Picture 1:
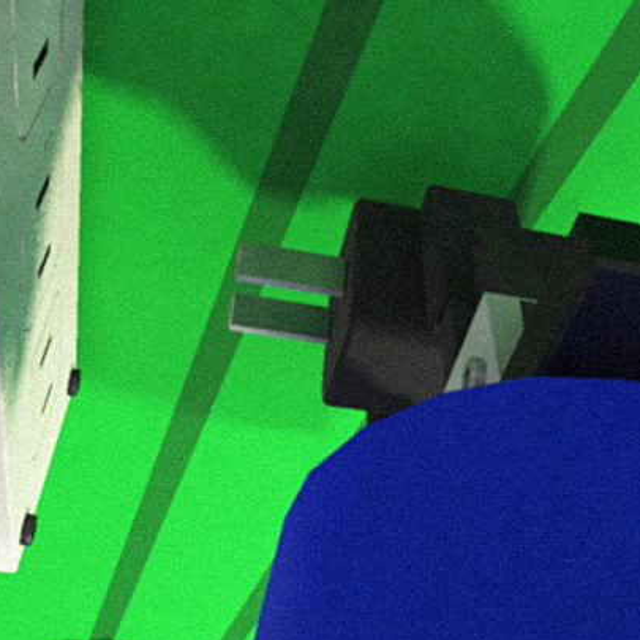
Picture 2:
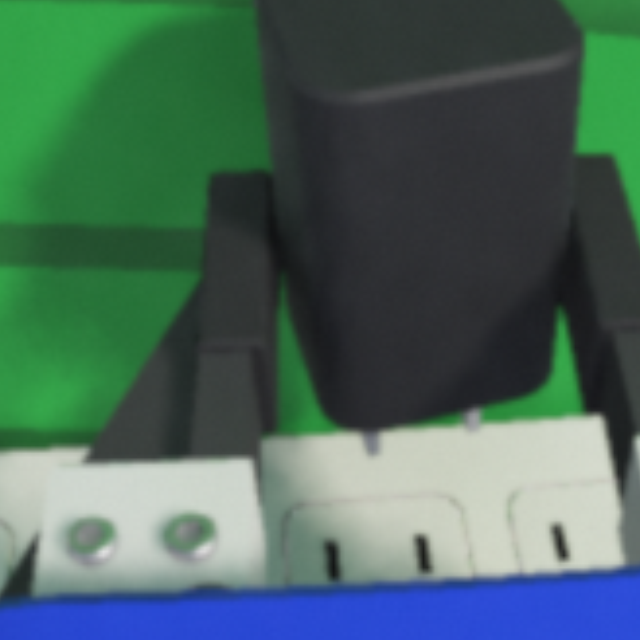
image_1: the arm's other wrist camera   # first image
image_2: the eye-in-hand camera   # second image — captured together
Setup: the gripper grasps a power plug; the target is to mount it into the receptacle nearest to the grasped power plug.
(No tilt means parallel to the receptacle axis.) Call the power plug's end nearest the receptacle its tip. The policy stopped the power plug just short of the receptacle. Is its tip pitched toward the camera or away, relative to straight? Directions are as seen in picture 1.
Its tip is pitched away from the camera.
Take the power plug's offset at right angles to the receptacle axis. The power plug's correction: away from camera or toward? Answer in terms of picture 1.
Toward the camera.
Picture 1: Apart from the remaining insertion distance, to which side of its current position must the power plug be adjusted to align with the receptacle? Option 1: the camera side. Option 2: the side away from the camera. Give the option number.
1
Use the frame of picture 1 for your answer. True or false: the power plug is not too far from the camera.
False
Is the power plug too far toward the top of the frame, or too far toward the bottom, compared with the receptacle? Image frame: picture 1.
Too far toward the bottom
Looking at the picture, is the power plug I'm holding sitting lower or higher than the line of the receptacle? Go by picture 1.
lower
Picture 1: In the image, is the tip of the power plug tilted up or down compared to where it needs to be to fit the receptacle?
down
